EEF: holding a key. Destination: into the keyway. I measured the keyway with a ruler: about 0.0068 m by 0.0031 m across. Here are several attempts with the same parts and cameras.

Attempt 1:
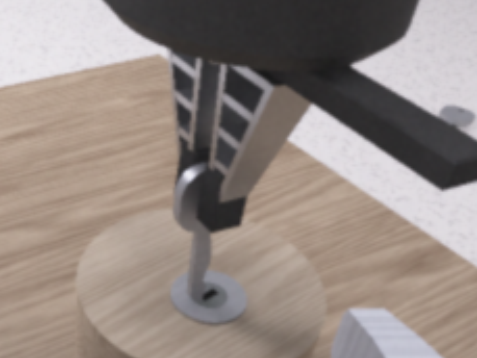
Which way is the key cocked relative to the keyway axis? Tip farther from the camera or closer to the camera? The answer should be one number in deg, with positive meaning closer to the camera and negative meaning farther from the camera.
1

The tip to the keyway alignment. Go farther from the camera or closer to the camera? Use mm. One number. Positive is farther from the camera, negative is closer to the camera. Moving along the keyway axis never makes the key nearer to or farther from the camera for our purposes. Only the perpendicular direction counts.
3.7

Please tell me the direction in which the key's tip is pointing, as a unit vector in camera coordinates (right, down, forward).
[-0.01, 0.76, 0.65]

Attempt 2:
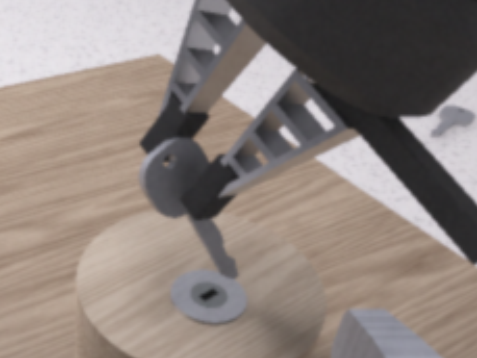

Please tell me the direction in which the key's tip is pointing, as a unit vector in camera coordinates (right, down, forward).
[0.50, 0.71, 0.49]

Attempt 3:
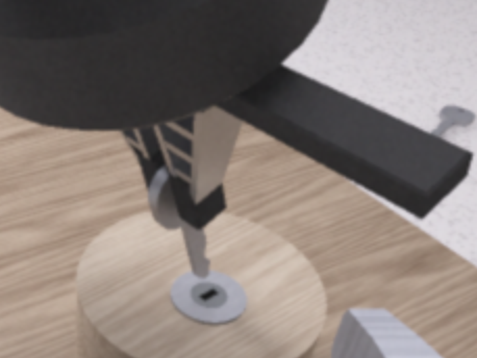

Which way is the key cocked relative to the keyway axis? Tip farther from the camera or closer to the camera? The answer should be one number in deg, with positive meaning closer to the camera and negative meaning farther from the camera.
-17

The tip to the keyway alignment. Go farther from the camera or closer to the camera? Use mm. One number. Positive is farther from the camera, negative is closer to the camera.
4.3

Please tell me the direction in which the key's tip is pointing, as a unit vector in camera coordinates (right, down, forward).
[0.23, 0.56, 0.80]

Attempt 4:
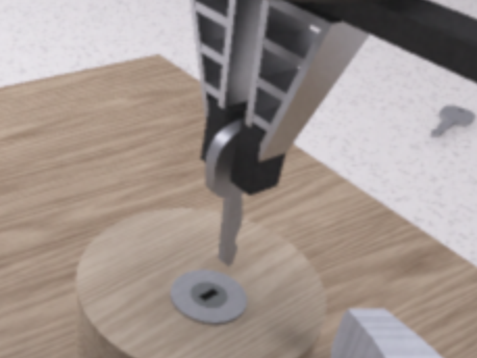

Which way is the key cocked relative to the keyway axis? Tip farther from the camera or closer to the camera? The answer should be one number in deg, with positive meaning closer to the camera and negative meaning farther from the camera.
-6

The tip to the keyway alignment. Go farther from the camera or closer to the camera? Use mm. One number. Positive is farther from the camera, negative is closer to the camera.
1.8

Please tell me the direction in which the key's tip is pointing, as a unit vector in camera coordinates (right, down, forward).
[0.04, 0.69, 0.73]

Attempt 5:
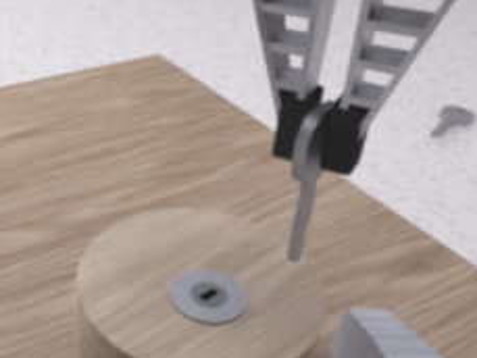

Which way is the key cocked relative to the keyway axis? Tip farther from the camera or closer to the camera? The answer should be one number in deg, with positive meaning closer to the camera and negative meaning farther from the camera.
2

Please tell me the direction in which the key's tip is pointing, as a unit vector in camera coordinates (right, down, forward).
[0.00, 0.78, 0.63]

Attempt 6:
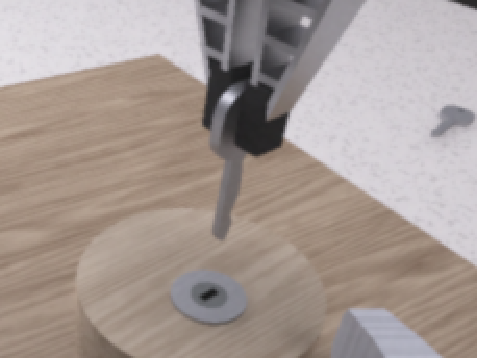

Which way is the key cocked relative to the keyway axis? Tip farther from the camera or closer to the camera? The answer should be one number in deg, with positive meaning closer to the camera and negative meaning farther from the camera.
0

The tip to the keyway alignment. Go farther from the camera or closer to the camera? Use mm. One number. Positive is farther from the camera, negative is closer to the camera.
0.0

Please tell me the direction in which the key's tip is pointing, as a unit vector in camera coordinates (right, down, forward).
[-0.06, 0.74, 0.67]

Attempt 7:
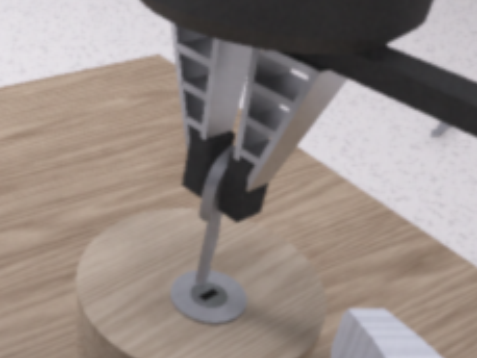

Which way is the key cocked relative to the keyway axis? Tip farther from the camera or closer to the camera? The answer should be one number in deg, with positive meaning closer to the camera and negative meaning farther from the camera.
-2

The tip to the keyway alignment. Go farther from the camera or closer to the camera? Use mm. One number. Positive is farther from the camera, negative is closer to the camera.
-2.3

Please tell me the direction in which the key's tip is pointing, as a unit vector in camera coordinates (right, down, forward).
[-0.07, 0.72, 0.69]

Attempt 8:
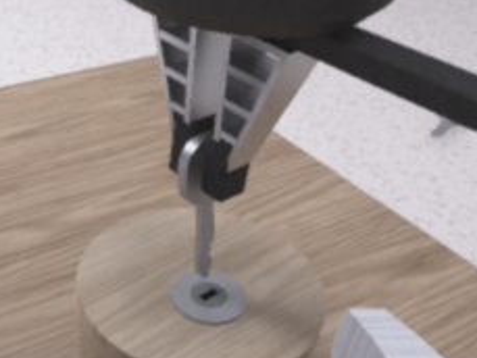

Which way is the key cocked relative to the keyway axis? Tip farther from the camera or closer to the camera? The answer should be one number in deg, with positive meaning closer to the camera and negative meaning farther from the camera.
3

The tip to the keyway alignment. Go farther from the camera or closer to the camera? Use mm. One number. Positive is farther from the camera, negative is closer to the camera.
-4.6

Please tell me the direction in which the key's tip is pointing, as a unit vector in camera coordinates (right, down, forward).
[0.04, 0.80, 0.60]
